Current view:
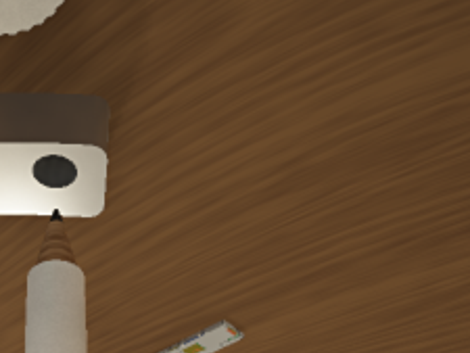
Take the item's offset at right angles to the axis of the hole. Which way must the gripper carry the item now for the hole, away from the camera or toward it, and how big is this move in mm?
Away from the camera, 14.5 mm.
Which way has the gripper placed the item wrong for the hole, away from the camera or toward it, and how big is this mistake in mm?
Toward the camera, 14.5 mm.
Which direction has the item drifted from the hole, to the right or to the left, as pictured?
It has drifted to the right.
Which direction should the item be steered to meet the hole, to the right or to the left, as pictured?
It should be steered to the left.
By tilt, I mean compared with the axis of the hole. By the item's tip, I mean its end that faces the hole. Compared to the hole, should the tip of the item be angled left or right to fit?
Right.
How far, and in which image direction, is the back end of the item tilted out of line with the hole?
5° to the right
